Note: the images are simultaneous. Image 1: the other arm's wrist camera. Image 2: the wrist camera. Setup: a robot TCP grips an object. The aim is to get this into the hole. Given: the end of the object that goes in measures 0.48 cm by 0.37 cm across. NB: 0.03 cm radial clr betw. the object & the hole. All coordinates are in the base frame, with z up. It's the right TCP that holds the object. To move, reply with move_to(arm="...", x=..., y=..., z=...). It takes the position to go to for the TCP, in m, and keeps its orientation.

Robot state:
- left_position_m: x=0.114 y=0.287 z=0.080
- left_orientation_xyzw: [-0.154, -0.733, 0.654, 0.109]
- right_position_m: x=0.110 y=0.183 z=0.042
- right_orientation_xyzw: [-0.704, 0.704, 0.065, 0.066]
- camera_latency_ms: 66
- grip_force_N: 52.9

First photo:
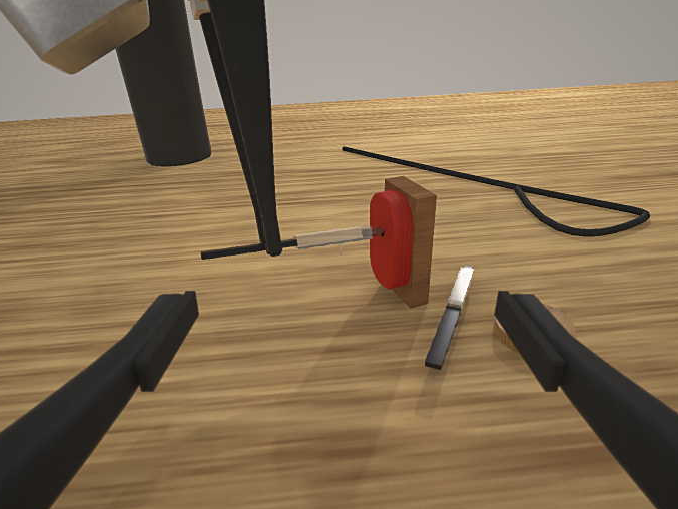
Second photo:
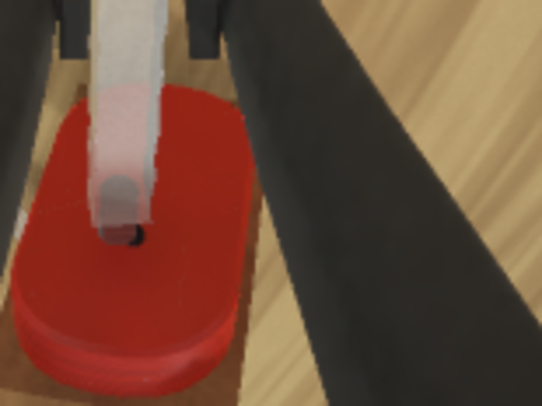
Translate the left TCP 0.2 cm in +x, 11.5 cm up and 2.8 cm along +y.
move_to(arm="left", x=0.116, y=0.315, z=0.195)
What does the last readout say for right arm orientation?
[-0.704, 0.704, 0.065, 0.066]
